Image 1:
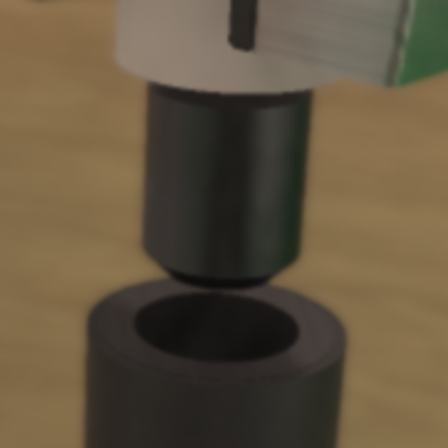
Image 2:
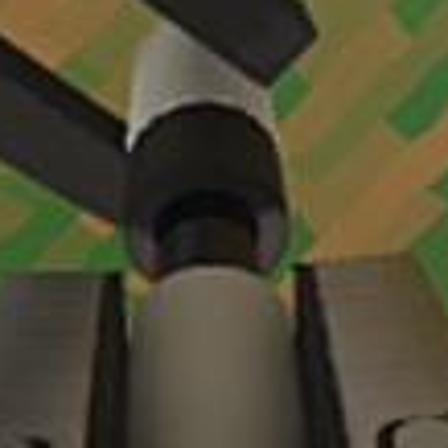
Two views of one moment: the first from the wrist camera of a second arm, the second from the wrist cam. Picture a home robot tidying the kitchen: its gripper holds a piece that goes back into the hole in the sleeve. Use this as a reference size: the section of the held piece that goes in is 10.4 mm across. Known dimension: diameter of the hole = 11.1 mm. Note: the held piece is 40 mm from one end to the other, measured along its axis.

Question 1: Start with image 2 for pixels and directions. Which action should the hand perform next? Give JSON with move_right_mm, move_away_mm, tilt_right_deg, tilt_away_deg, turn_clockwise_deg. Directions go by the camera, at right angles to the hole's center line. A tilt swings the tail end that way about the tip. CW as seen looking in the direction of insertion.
{"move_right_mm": 0.0, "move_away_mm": 0.0, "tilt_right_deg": 0, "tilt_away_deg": 0, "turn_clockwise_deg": 0}
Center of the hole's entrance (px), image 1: [216, 326]
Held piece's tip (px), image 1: [219, 268]
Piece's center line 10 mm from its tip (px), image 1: [227, 122]
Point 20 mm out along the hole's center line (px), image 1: [233, 31]
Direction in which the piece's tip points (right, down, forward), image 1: [-0.02, 0.93, 0.36]
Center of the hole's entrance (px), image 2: [206, 232]
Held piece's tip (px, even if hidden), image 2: [207, 253]
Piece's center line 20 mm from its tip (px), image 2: [212, 366]
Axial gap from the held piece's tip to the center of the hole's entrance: 4 mm
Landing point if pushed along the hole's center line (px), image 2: [206, 232]
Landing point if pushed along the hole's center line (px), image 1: [216, 326]
